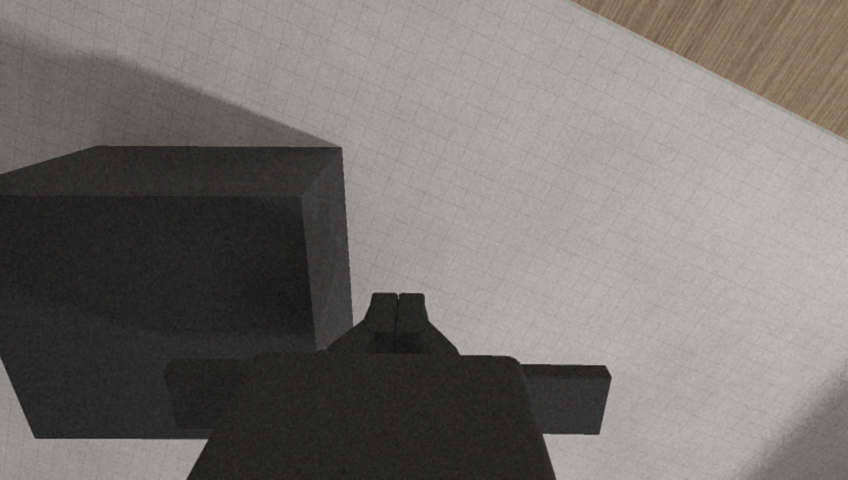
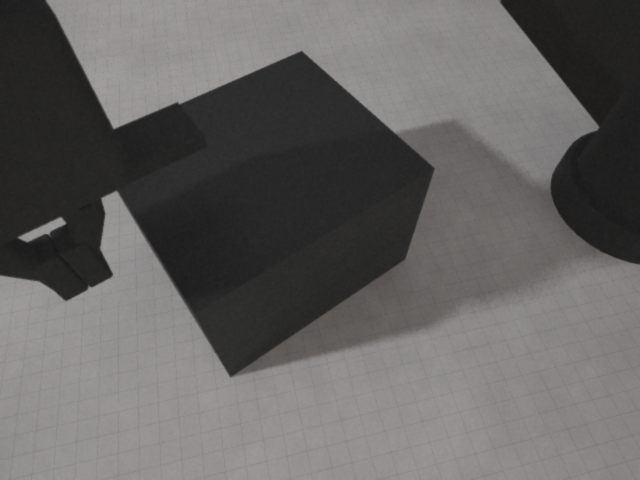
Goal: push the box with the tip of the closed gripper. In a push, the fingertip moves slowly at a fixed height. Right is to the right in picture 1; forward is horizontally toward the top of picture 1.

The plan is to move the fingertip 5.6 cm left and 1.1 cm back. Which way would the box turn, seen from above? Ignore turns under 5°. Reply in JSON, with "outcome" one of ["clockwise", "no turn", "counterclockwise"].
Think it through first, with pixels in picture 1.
The push goes from (398, 306) to (256, 330).
In picture 1, it goes mostly left.
The center of mass is at (201, 280). Projected to the push's height, it's at (177, 305).
The push's line passes below the center of mass.
Pushing left, below the center of mass, turns it clockwise.
Answer: {"outcome": "clockwise"}

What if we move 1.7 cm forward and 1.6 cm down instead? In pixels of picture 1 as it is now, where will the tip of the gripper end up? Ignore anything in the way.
(400, 247)

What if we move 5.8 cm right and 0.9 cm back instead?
(547, 327)
